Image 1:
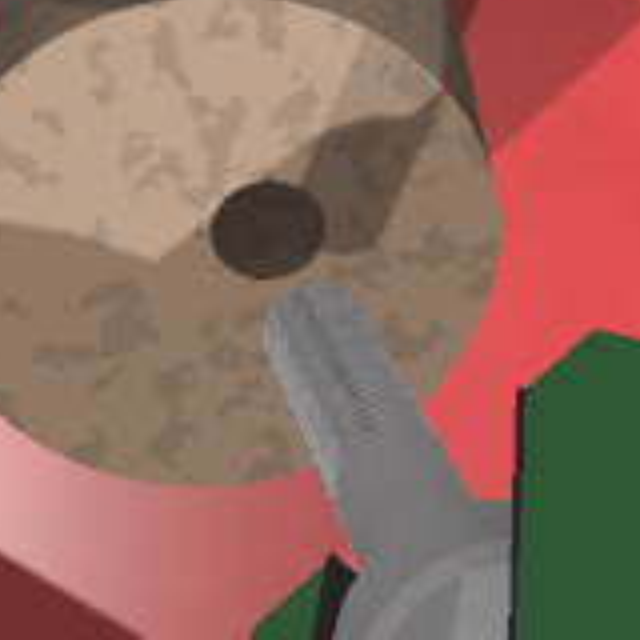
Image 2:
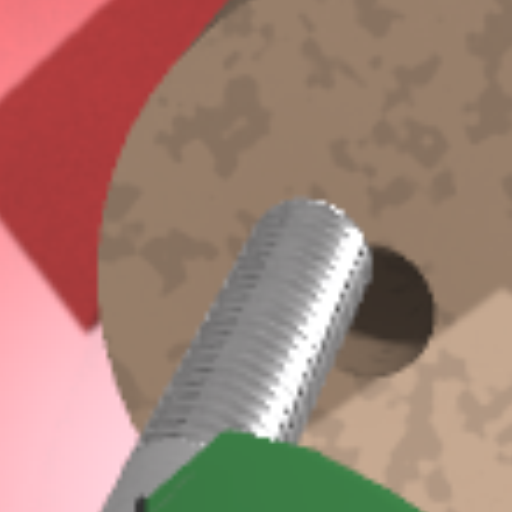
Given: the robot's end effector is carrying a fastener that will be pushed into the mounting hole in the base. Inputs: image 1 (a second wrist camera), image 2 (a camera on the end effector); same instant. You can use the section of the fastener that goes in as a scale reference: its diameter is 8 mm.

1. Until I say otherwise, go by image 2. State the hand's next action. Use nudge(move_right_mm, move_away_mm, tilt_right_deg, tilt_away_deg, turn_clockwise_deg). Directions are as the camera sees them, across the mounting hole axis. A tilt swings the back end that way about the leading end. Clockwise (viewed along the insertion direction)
nudge(4.4, 4.3, 5, -17, 0)
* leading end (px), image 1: (313, 330)
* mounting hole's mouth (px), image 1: (268, 230)
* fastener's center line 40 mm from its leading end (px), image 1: (447, 591)
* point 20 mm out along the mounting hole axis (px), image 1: (272, 402)
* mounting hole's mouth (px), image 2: (366, 311)
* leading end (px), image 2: (312, 251)
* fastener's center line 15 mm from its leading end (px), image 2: (249, 380)
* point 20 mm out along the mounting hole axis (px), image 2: (344, 409)
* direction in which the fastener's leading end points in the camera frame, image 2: [0.33, -0.27, 0.90]
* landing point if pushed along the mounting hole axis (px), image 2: (319, 229)
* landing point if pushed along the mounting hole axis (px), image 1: (310, 285)
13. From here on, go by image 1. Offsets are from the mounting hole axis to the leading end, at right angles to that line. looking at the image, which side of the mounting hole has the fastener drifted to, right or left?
right
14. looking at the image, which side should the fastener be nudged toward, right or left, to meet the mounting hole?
left
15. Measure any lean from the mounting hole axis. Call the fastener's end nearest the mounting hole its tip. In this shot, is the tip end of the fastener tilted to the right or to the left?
It's tilted to the left.
